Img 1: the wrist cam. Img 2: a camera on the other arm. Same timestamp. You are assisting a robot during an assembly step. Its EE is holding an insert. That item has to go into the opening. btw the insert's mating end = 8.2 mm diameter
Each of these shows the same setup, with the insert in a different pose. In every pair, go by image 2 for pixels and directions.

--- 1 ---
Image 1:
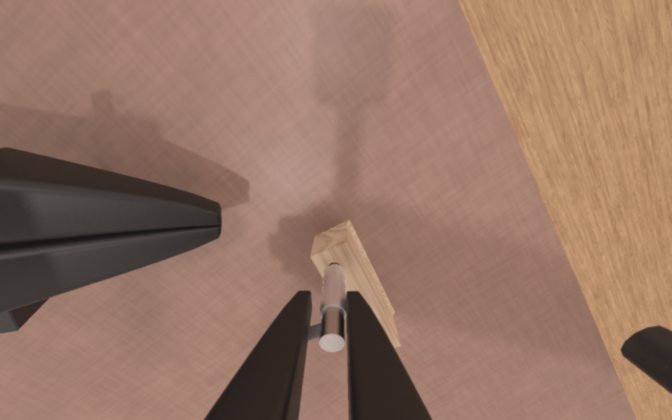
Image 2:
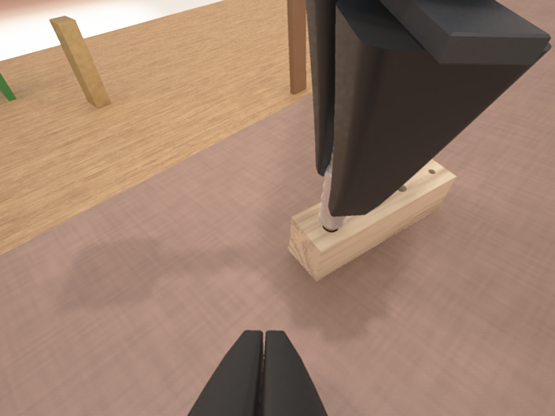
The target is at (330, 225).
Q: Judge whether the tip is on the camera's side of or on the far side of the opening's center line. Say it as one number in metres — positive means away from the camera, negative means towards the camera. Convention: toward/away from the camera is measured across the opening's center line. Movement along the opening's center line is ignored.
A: 0.000

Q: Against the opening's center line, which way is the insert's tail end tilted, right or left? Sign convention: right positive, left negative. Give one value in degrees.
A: 0
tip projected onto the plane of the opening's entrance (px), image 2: (330, 225)
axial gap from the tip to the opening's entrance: 0.000 m

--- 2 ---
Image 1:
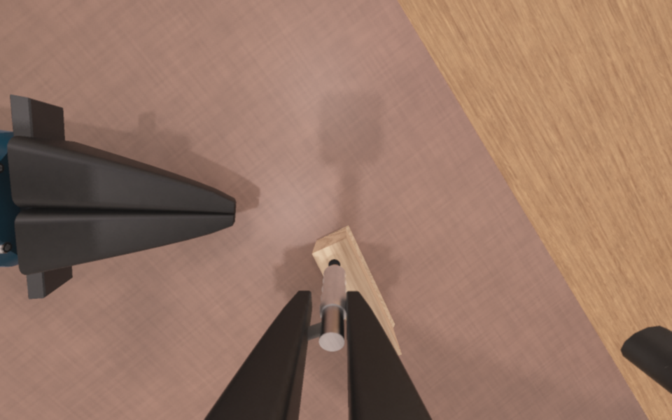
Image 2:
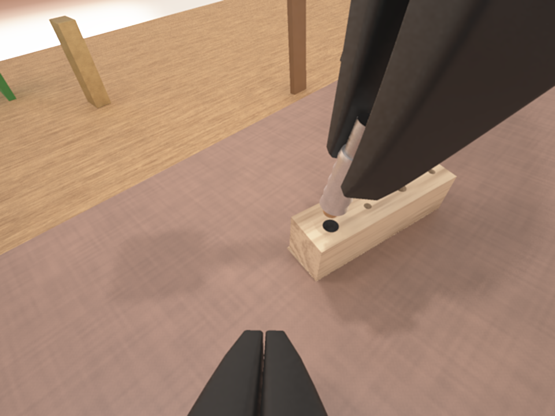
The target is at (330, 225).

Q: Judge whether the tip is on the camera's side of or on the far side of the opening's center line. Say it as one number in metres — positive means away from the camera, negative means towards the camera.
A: 0.000

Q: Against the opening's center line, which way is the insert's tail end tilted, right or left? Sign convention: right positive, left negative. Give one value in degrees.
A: 9
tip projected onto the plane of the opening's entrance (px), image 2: (327, 225)
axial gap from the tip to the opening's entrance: 0.011 m

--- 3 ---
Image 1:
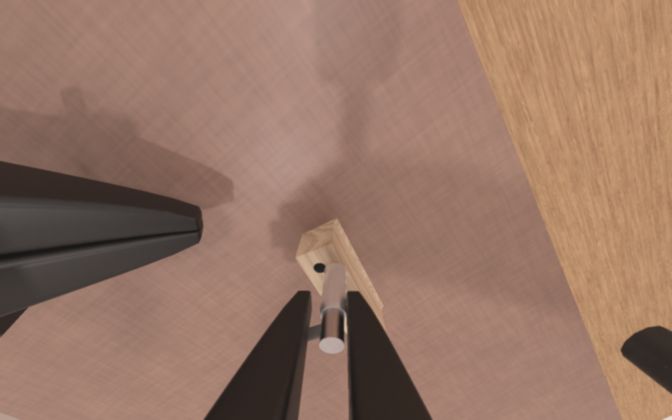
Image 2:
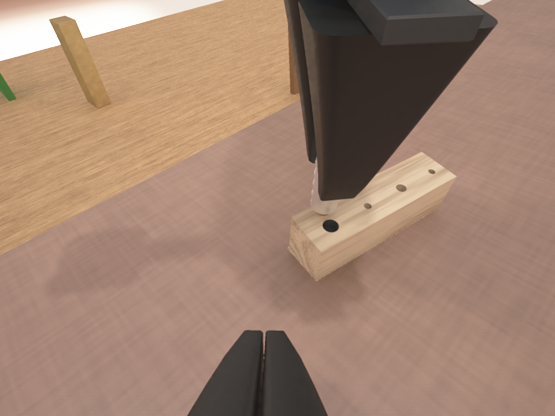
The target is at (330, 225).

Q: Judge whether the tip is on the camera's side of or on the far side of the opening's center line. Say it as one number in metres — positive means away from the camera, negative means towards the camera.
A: 0.010

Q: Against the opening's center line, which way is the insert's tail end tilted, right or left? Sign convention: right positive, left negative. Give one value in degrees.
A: 0
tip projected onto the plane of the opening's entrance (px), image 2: (322, 211)
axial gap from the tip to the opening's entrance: 0.000 m

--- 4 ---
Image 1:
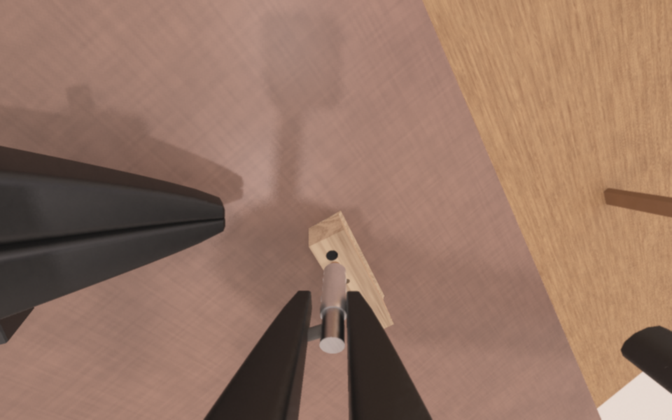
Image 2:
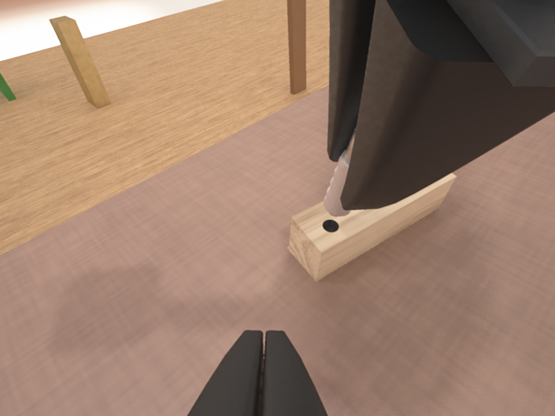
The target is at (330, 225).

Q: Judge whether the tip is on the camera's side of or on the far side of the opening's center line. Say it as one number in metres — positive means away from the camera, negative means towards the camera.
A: 0.001

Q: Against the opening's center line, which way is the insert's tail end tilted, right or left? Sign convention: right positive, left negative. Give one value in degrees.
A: 7
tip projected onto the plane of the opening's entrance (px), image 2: (332, 224)
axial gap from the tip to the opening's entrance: 0.012 m

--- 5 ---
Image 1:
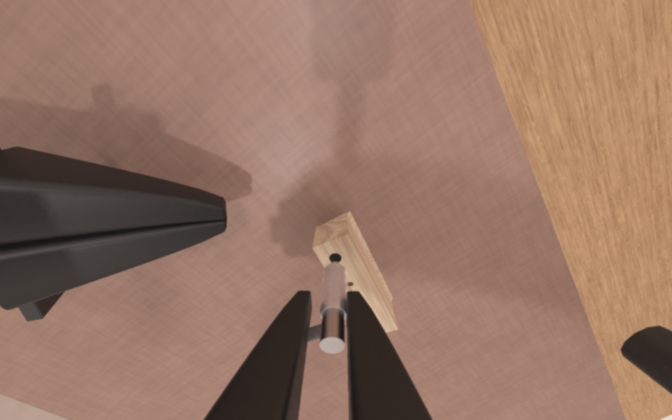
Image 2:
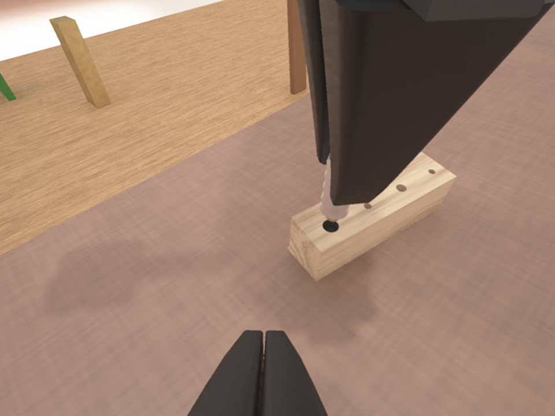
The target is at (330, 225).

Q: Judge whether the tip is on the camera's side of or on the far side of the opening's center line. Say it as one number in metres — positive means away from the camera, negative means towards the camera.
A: 0.000

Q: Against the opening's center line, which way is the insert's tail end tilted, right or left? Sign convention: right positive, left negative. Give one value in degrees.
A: 0
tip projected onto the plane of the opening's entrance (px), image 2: (330, 225)
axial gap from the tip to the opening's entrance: 0.009 m

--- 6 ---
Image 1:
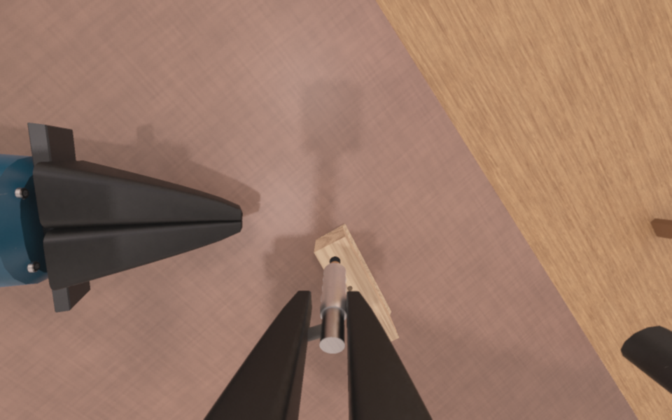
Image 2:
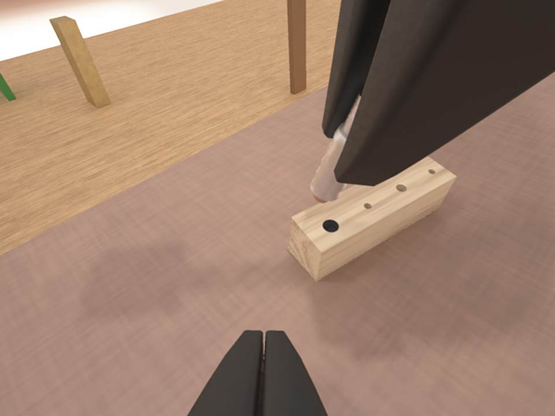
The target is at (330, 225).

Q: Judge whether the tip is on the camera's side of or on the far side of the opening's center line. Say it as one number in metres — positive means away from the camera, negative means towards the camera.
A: -0.003

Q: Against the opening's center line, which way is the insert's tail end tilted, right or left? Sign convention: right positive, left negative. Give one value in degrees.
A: 14
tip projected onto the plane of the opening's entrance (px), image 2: (316, 228)
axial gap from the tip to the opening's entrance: 0.025 m
